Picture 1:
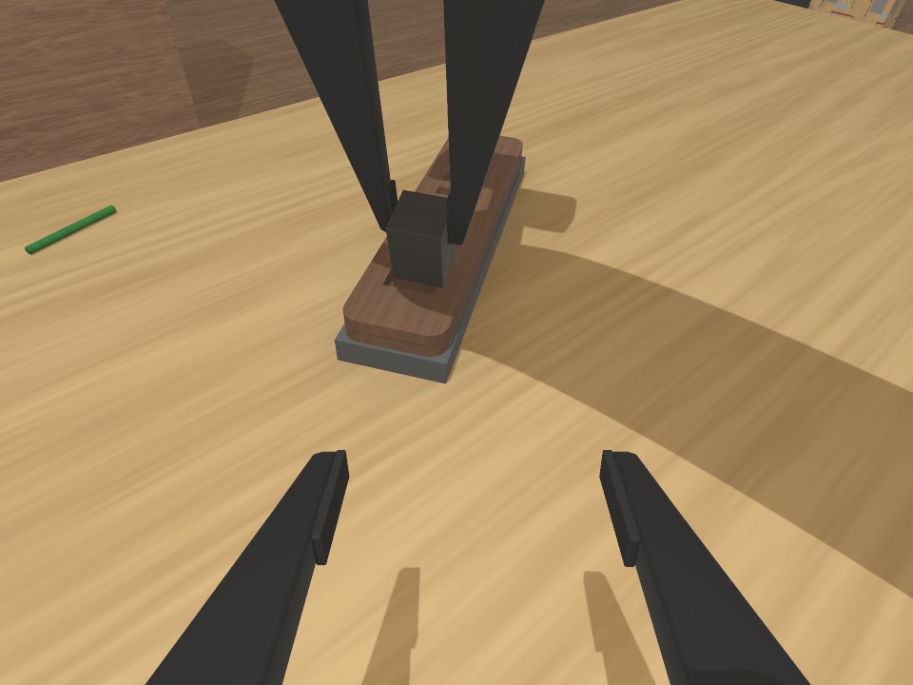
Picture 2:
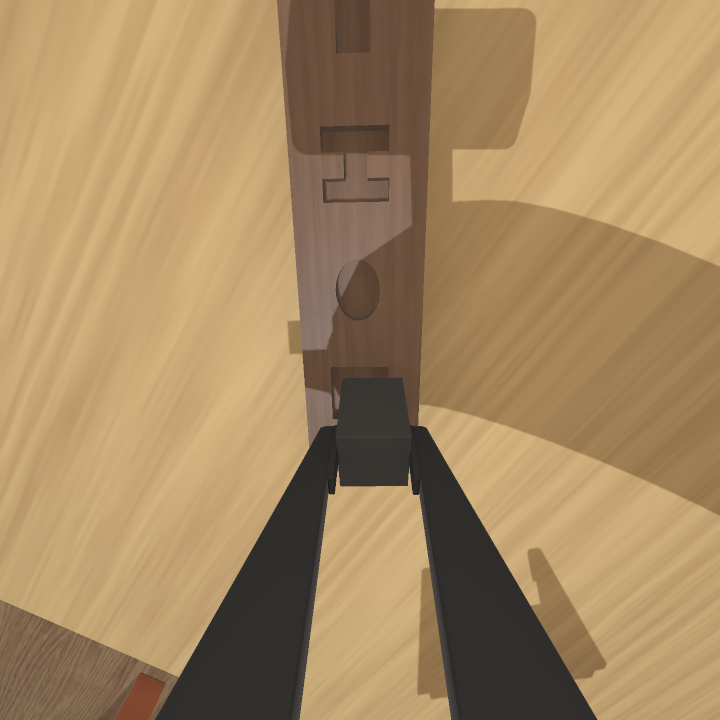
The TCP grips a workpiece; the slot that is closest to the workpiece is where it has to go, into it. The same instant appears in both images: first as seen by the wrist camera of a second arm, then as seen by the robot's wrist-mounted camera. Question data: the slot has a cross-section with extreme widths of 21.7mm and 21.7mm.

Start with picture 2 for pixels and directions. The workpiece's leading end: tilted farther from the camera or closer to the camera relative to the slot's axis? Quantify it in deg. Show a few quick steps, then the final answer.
If it were straight, the workpiece would be seen about 25° from end-on
It's seen about 38° from end-on
Its rear end leans 38 - 25 = 13° farther from the camera, so its leading end points closer to the camera
Final answer: closer, 13 deg
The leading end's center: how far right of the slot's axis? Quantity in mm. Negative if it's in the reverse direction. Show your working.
Leading end at (372, 401), slot at (359, 393)
Gap along the axis ≈ 6.3 mm
Pushed straight in, it lands at (372, 394)
Its miss has a component of 12.5 px right
Scale that way ≈ 2.62 px/mm
Offset = 12.5 / 2.62 = 4.8 mm
Final answer: +4.8
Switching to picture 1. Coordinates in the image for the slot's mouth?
(415, 274)
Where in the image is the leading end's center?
(425, 264)
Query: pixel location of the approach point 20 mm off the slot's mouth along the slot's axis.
(414, 234)
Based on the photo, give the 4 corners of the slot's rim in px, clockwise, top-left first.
(399, 255), (446, 263), (432, 294), (382, 284)
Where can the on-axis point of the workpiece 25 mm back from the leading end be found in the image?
(421, 221)
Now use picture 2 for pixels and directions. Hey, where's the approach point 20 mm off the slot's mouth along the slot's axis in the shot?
(357, 418)
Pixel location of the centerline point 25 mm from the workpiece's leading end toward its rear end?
(373, 452)
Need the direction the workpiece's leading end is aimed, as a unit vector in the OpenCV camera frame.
[0.01, -0.52, 0.85]
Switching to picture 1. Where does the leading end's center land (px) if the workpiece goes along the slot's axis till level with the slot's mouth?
(425, 276)
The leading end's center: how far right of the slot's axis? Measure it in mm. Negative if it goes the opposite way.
+4.5
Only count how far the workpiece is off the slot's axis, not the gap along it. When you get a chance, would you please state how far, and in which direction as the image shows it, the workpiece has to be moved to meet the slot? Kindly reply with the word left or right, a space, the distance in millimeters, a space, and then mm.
left 4.5 mm
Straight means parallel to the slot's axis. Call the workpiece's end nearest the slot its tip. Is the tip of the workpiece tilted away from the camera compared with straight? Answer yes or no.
yes
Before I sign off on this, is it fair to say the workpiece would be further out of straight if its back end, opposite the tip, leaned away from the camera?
No
